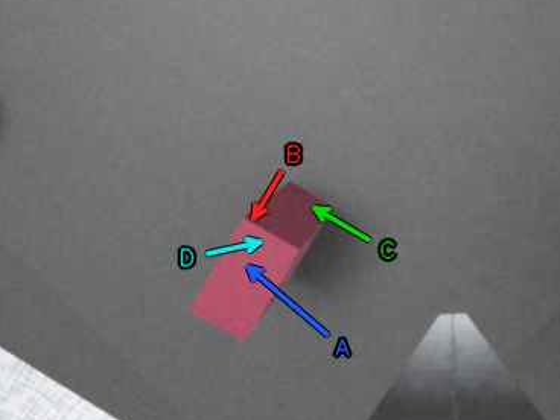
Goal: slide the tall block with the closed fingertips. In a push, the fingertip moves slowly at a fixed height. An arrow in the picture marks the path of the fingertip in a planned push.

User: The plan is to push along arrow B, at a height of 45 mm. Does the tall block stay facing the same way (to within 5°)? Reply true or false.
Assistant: false

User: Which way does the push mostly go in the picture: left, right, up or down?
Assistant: down

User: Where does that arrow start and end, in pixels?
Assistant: From (281, 172) to (254, 217)
